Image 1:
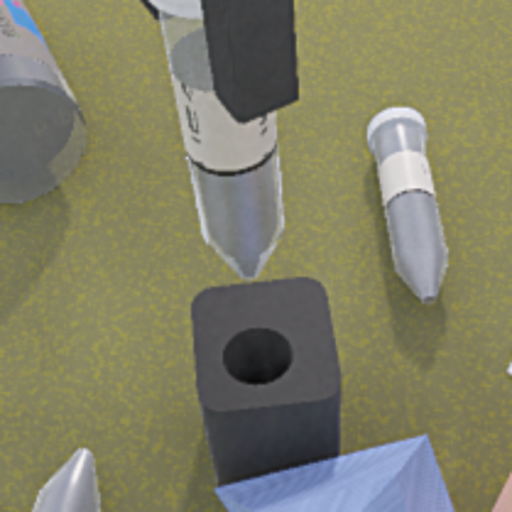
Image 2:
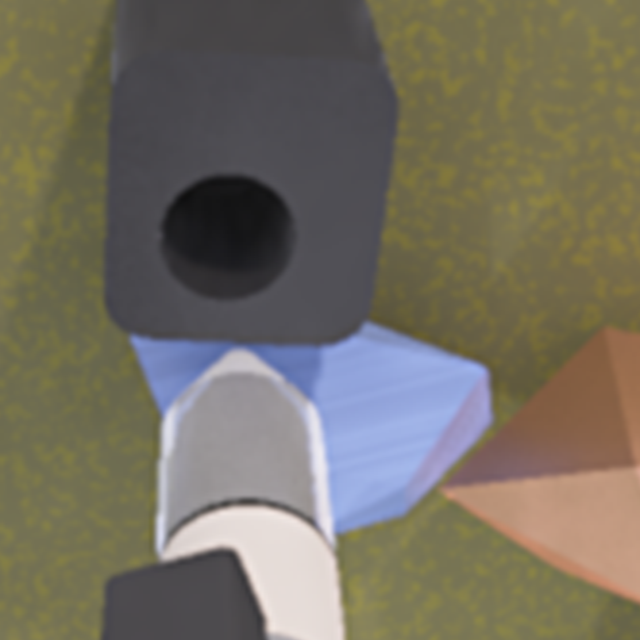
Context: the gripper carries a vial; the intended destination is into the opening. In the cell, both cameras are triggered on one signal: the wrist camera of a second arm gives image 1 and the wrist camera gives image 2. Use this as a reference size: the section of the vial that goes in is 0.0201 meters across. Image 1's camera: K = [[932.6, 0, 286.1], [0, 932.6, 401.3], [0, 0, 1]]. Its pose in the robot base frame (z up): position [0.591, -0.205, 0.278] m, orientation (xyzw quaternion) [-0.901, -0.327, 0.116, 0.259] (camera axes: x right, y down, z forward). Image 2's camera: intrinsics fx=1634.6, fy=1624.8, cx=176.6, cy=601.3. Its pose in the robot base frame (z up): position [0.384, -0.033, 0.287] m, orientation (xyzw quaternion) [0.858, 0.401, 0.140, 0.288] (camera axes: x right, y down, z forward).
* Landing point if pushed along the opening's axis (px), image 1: [259, 358]
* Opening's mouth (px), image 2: [227, 238]
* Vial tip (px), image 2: [239, 366]
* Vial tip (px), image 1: [249, 272]

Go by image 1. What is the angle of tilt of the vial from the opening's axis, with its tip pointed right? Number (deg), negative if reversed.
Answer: 1
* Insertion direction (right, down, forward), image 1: [0.04, 0.54, 0.84]
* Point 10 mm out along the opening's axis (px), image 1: [255, 335]
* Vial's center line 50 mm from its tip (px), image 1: [228, 125]
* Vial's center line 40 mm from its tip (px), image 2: [245, 544]

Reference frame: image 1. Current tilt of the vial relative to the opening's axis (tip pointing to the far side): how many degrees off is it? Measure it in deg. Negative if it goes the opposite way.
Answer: 2

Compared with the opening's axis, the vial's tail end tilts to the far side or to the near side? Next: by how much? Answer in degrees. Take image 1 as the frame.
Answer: Near side, 2 degrees
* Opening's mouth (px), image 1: [257, 355]
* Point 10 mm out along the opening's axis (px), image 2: [229, 267]
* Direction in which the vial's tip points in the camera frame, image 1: [0.06, 0.52, 0.86]
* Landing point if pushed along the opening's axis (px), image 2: [229, 244]
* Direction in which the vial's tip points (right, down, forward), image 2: [0.01, -0.63, 0.78]

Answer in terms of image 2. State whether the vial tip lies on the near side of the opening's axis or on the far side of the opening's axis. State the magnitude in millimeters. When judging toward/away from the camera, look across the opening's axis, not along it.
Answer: Far side, 0.9 mm
